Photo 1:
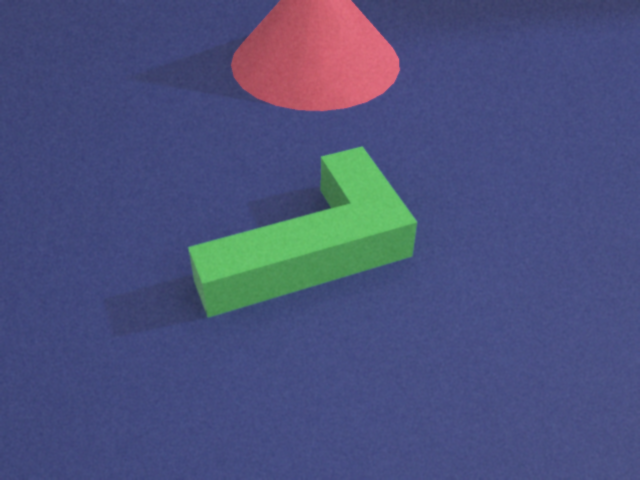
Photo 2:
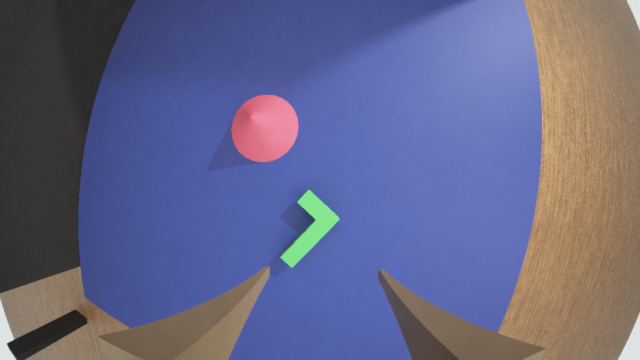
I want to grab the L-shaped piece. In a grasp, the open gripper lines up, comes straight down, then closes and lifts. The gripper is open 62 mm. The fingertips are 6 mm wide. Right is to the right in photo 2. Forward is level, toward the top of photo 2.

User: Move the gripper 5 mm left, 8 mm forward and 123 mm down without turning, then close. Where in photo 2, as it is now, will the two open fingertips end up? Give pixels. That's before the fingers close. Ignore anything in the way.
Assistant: [290, 222] and [349, 223]

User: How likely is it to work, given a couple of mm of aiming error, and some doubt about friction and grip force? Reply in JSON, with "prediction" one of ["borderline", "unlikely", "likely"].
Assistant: {"prediction": "likely"}
